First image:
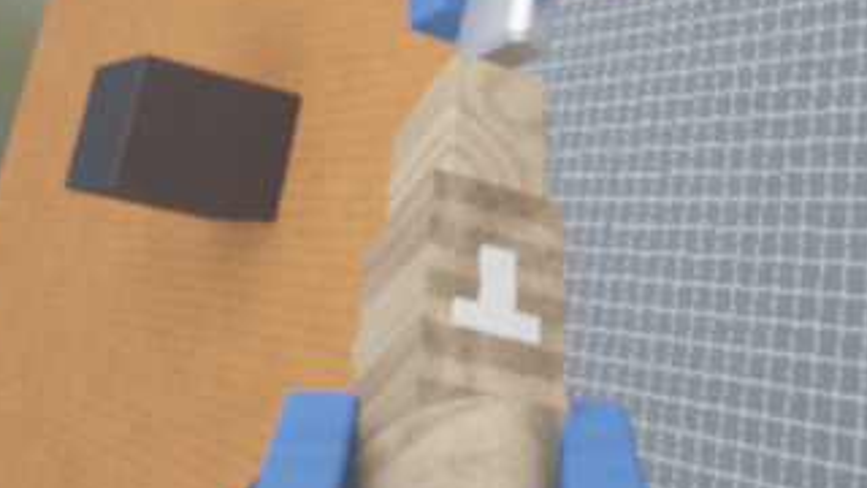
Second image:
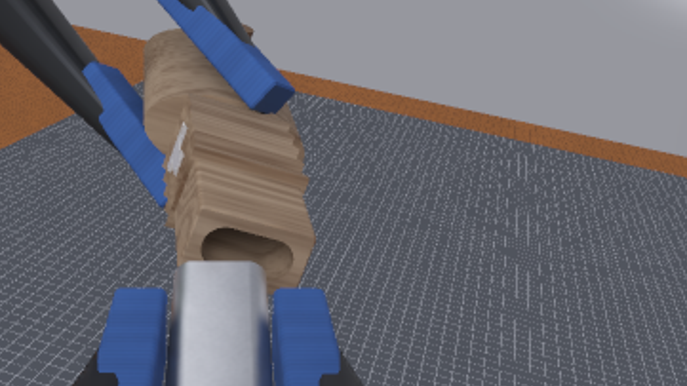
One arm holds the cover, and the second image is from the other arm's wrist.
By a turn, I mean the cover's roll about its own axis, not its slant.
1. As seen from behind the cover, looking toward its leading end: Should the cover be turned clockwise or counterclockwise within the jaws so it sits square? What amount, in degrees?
22 degrees counterclockwise
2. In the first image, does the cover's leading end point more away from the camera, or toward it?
away
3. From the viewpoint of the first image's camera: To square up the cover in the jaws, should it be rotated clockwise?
no
